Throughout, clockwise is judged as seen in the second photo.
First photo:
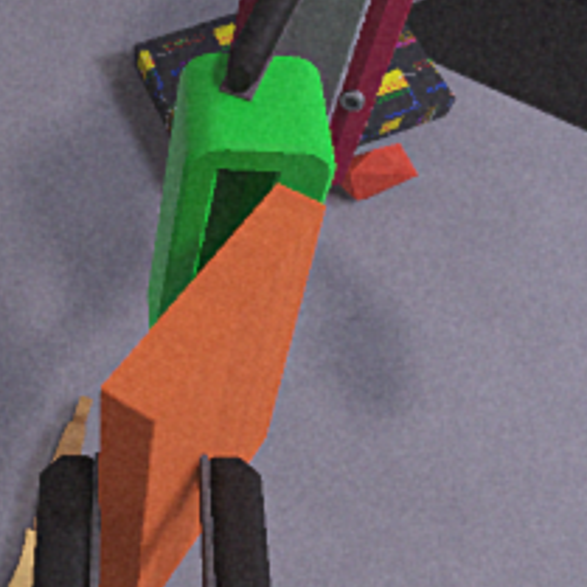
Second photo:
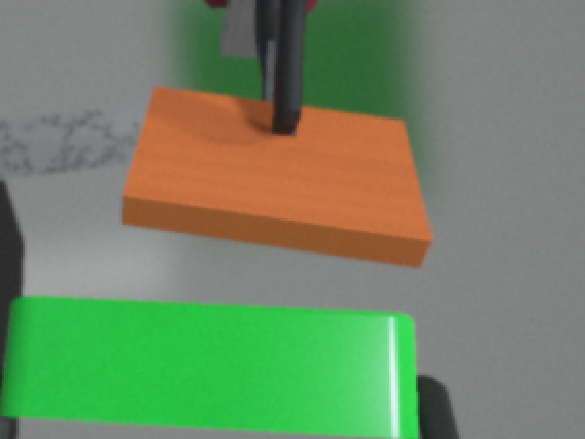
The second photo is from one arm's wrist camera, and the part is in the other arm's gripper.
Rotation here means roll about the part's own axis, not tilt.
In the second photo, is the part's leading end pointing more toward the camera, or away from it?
toward

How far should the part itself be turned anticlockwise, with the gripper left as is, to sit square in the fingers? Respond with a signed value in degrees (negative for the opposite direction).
-2

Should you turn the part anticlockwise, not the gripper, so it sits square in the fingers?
no
